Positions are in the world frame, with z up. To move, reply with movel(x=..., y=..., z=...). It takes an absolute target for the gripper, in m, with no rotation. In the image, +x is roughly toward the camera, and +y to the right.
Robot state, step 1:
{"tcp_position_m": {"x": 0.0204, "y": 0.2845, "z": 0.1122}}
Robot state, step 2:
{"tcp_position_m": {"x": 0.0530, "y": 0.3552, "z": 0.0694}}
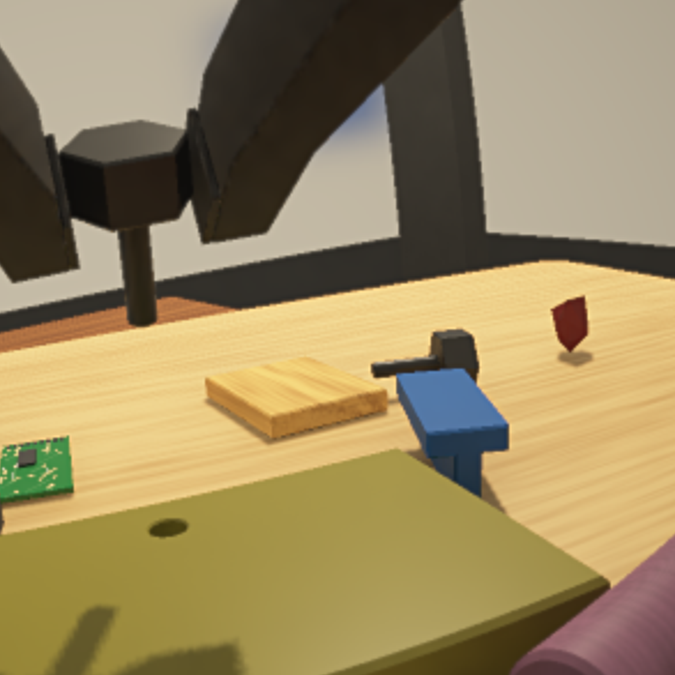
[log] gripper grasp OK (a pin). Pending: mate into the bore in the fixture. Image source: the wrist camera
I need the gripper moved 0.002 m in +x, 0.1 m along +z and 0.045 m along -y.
movel(x=0.0550, y=0.3102, z=0.1694)
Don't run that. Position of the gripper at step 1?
{"x": 0.0204, "y": 0.2845, "z": 0.1122}
